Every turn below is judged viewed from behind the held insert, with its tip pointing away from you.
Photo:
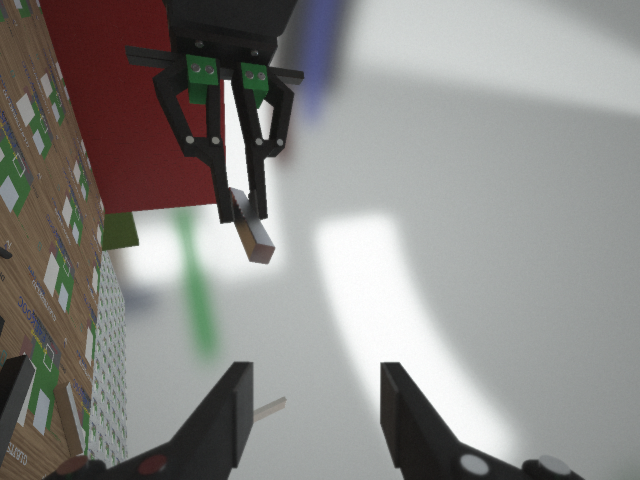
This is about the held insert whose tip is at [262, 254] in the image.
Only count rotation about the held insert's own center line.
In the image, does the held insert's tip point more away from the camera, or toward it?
Toward

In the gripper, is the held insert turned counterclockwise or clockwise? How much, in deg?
Counterclockwise, 21°
